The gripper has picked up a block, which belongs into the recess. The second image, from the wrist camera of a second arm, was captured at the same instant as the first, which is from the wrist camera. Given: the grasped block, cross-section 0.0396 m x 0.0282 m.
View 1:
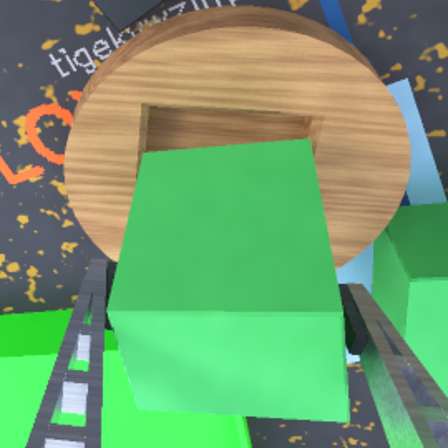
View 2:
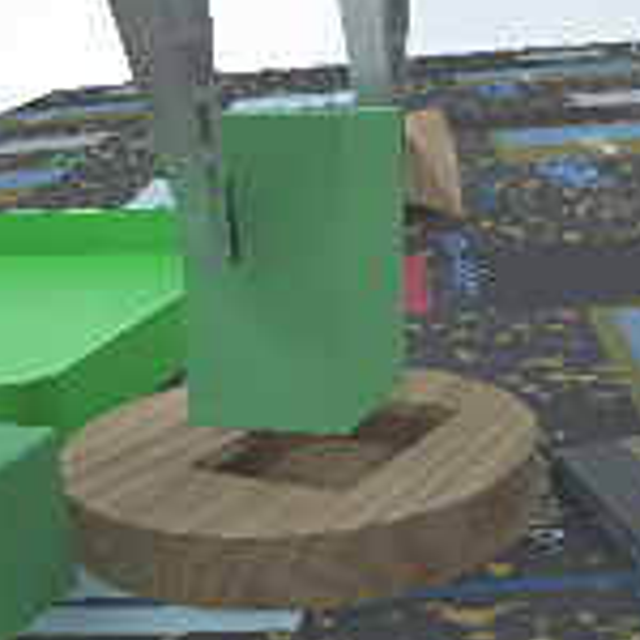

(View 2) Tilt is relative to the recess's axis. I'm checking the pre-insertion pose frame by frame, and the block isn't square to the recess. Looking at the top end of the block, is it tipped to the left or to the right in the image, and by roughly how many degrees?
To the right, about 4°

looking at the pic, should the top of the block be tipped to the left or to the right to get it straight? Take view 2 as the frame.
left

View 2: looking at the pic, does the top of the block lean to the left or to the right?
right

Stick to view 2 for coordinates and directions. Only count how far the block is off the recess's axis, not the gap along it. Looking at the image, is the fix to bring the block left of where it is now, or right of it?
The fix is to bring it right.

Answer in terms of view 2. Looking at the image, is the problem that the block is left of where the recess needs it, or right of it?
It's left of it.

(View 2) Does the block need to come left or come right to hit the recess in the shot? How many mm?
Right, 4.5 mm

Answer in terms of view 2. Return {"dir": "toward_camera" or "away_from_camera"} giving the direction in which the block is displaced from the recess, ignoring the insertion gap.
{"dir": "away_from_camera"}

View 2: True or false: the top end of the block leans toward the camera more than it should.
False
